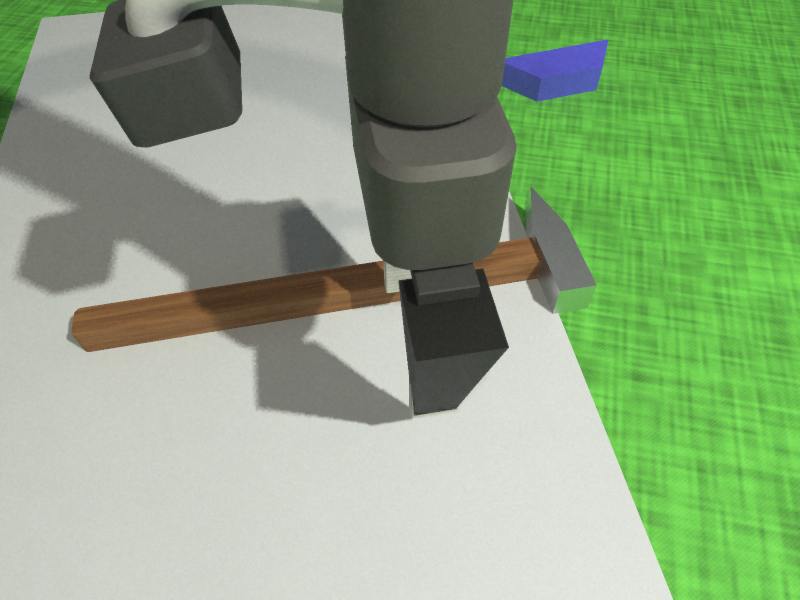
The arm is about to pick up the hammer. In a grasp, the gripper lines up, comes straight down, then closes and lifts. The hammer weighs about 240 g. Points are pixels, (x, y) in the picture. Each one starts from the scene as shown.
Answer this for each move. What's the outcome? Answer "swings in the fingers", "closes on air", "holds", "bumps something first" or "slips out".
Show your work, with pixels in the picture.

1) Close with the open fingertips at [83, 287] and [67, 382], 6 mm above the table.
Way in: clear.
The fingers overlap it by 10 mm from their tips.
Width at the pads: 17 mm
Once gripped, the pads press on it head-on.
Weight: about 240 g
Center of mass: [514, 262], 235 mm horizontally from the middle of where it's gripped
That's more twist than the pads can resist.
Answer: swings in the fingers

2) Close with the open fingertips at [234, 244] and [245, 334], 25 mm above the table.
Way in: clear.
Between the pads: nothing. They close 10 mm short of it.
Answer: closes on air

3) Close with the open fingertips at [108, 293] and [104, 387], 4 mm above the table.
Way in: clear.
The fingers overlap it by 11 mm from their tips.
Width at the pads: 18 mm
Once gripped, the pads press on it head-on.
Weight: about 240 g
Center of mass: [514, 262], 224 mm horizontally from the middle of where it's gripped
That's more twist than the pads can resist.
Answer: swings in the fingers

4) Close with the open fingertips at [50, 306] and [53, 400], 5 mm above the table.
Way in: clear.
Between the pads: nothing. They close 5 mm to the side of it.
Answer: closes on air

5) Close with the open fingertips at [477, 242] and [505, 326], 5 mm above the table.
Way in: clear.
The fingers overlap it by 10 mm from their tips.
Width at the pads: 18 mm
Once gripped, the pads press on it head-on.
Weight: about 240 g
Center of mass: [514, 262], 15 mm horizontally from the middle of where it's gripped
The pads can hold that.
Answer: holds
